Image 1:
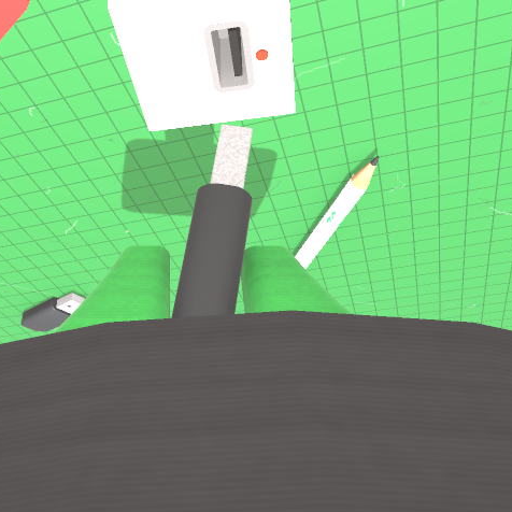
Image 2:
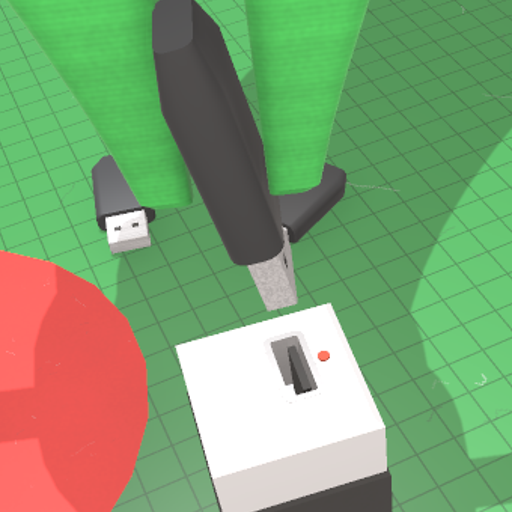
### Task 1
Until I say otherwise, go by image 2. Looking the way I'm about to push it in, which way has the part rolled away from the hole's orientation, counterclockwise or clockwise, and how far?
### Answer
Clockwise, 11.1°.
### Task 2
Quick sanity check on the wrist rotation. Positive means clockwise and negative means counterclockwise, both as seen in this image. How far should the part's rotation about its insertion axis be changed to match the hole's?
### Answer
-11.1°
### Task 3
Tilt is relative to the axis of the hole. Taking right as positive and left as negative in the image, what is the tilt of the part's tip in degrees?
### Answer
9.8°
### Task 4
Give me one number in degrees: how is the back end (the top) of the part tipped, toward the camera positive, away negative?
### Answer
+1.7°
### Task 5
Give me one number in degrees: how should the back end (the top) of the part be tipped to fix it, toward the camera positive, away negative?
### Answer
-1.7°
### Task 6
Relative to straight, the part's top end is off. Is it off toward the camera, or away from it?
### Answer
toward
